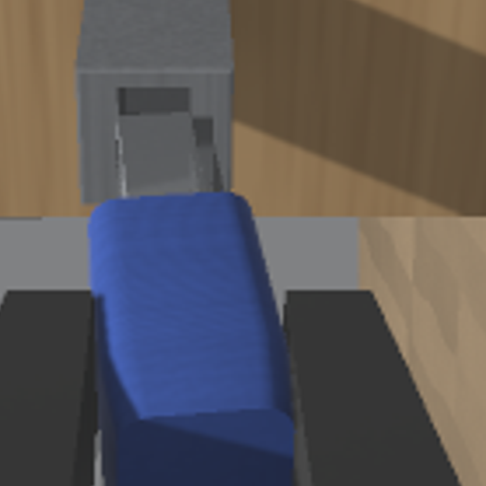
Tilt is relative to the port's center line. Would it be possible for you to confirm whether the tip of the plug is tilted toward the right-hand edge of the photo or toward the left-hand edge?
It is tilted toward the left-hand edge.
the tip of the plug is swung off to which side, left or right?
left
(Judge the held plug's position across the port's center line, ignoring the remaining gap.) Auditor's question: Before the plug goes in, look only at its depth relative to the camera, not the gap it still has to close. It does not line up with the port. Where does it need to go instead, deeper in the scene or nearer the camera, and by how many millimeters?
Deeper in the scene, 2 mm
